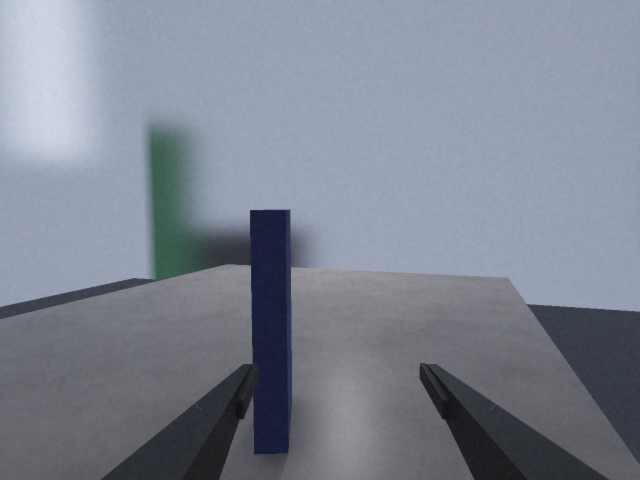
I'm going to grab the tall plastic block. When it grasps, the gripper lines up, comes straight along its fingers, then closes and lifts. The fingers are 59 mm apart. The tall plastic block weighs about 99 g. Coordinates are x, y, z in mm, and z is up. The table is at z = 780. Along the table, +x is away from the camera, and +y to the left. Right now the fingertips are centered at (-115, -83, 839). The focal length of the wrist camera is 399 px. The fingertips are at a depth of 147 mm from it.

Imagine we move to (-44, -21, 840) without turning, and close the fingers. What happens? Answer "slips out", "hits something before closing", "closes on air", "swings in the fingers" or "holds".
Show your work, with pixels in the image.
Open fingertips: (164, 318) and (272, 317)
Their height above the table: 60 mm
Way in: a finger hits the tall plastic block at (265, 328).
Answer: hits something before closing

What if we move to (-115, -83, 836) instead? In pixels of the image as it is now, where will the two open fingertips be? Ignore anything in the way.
(259, 377) and (419, 377)

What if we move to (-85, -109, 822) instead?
(328, 381) and (461, 381)
